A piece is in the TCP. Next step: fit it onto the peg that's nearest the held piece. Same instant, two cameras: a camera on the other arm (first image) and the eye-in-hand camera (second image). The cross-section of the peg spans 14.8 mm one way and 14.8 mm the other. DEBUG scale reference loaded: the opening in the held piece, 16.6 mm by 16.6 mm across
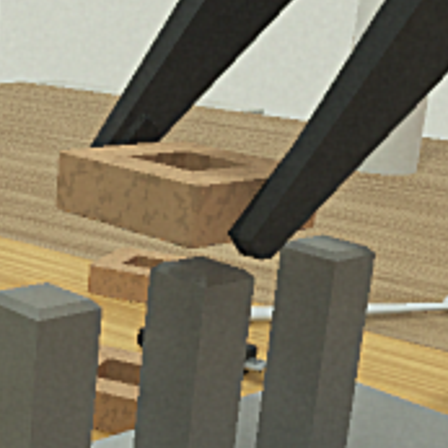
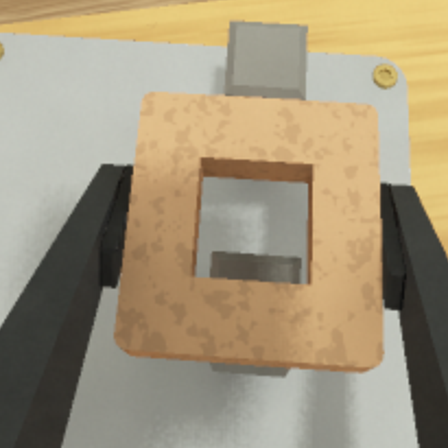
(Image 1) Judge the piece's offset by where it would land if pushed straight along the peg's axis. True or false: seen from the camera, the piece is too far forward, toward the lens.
True
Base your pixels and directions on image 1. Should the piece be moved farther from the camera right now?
Yes
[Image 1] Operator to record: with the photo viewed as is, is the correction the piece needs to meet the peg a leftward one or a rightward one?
Rightward
